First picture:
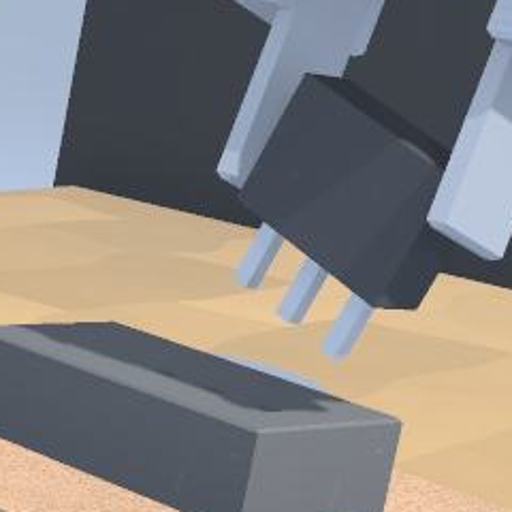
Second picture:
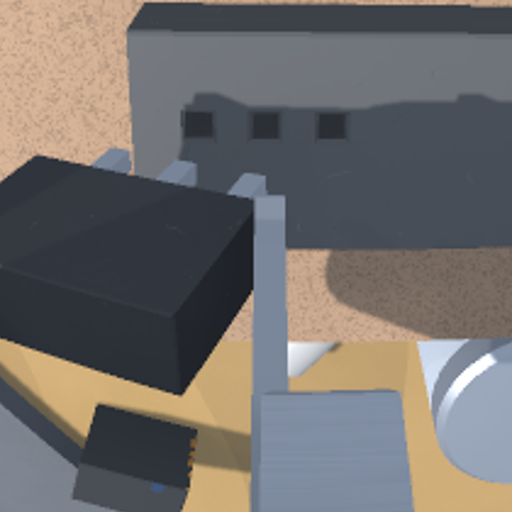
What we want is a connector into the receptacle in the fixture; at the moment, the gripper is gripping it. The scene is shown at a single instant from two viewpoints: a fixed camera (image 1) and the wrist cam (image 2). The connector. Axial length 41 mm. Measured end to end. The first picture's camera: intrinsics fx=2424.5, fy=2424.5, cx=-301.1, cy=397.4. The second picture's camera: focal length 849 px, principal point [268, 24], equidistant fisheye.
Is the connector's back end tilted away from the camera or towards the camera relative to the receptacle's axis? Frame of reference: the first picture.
towards

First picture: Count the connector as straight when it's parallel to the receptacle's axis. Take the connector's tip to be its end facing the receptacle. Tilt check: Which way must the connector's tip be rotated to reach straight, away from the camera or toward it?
The tip must be rotated 9° toward the camera.

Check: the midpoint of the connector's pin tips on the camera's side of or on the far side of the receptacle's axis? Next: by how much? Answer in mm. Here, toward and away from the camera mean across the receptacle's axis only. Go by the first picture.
camera's side, 7 mm

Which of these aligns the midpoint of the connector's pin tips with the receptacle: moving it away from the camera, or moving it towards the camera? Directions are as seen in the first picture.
away
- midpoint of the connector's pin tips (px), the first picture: [287, 318]
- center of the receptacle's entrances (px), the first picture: [217, 389]
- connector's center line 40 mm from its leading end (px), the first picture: [394, 132]
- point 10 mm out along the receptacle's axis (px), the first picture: [227, 338]
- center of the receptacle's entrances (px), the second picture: [265, 127]
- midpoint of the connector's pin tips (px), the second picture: [186, 171]
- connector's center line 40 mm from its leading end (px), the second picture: [49, 312]
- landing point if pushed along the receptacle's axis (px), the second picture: [197, 129]
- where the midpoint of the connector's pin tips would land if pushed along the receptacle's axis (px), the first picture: [269, 406]

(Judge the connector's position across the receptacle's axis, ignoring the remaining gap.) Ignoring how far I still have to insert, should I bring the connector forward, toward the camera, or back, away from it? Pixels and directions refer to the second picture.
I should bring it forward.

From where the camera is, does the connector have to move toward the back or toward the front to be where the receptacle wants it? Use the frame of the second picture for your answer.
front
